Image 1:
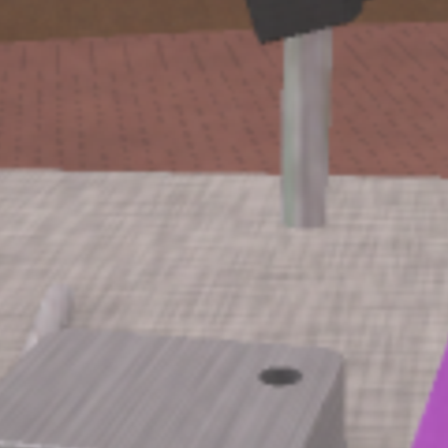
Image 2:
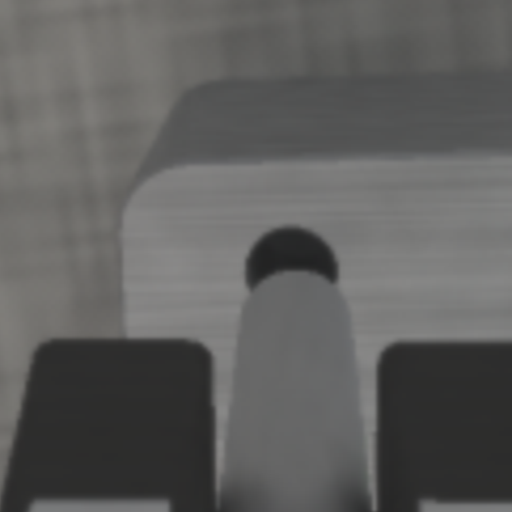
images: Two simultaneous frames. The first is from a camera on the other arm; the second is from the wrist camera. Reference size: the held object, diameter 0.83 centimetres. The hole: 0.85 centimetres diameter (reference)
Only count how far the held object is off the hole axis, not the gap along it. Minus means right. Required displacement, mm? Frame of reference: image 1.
4.7 mm
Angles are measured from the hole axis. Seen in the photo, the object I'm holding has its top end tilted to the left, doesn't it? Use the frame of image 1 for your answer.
No
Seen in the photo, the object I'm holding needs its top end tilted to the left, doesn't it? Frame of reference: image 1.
Yes
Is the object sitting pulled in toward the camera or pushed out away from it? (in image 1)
Pulled in toward the camera, 3.0 mm.
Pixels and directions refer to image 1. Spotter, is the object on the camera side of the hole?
Yes
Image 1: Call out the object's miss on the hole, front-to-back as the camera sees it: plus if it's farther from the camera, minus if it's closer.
-3.0 mm
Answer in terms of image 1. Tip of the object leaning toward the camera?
No
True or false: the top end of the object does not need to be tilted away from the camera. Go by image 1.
False
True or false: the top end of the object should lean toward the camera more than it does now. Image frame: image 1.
False
